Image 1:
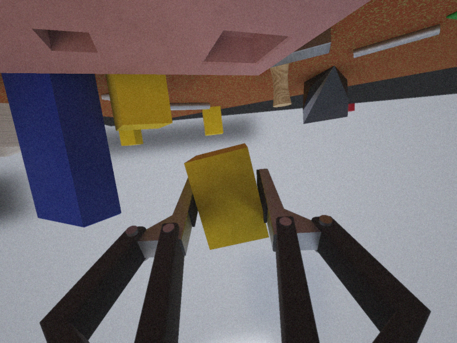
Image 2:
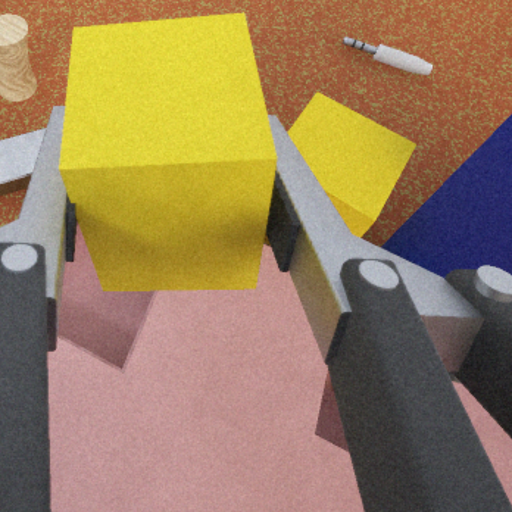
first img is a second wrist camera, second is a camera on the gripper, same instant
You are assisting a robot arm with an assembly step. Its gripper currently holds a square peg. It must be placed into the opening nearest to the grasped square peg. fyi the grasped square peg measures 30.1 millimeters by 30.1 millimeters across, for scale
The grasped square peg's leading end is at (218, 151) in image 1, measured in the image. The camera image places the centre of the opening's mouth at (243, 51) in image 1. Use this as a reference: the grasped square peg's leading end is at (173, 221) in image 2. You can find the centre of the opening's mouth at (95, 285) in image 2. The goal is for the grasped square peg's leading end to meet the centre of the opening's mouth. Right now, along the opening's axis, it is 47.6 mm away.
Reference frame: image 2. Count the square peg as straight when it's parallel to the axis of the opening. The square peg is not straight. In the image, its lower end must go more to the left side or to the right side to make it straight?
left
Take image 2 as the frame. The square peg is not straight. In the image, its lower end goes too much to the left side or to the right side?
right
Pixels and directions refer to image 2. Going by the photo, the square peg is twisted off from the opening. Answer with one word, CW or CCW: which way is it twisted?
CCW
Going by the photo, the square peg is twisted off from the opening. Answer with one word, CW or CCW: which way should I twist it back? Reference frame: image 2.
CW
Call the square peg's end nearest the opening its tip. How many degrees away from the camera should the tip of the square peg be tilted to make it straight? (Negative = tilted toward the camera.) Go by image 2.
2°
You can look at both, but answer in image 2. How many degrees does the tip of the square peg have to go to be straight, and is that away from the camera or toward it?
2°, away from the camera
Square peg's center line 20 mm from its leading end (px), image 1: (227, 187)
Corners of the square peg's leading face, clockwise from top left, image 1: (183, 163), (196, 155), (244, 143), (247, 147)
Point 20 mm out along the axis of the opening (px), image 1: (247, 93)
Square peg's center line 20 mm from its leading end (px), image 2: (168, 170)
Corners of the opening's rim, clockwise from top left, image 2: (72, 216), (167, 260), (121, 368), (19, 311)
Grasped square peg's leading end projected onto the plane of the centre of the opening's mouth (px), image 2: (158, 292)
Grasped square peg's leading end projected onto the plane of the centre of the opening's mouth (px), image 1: (206, 55)
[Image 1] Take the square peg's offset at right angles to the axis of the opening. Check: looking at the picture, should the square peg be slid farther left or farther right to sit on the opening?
Farther right
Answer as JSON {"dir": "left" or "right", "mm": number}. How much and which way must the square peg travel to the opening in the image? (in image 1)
{"dir": "right", "mm": 18.1}
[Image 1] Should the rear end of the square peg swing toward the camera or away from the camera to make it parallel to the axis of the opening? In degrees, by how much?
3° toward
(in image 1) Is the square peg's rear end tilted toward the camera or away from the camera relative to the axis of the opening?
Away
